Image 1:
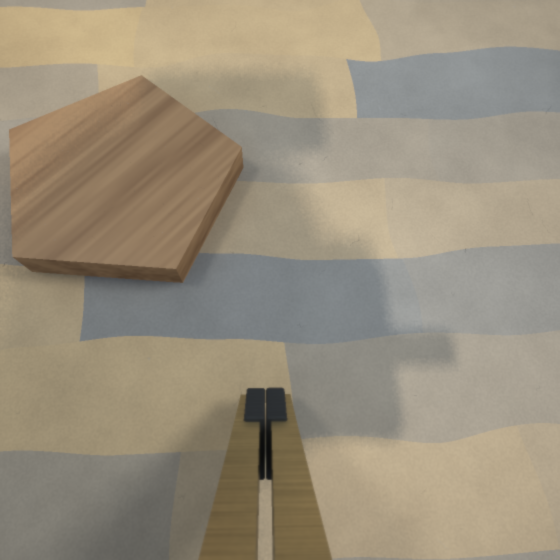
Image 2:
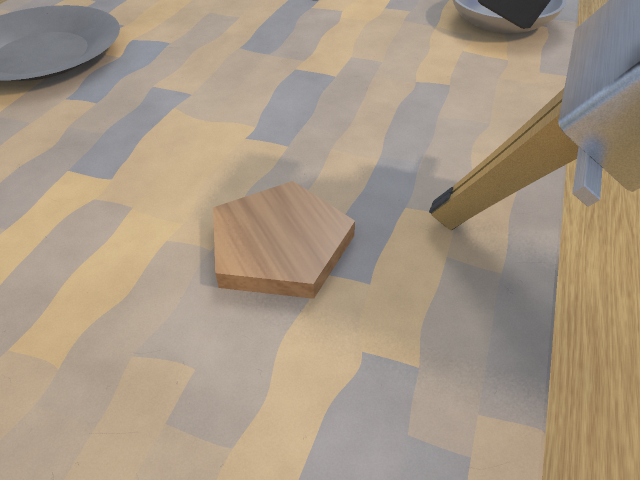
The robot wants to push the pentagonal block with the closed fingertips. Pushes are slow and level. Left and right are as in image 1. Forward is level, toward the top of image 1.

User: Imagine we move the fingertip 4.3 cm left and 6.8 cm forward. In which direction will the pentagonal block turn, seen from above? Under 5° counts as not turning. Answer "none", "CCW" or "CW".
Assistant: none

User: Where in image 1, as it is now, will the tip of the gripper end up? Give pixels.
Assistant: [146, 214]

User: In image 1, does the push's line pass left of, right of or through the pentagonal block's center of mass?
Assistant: Through it
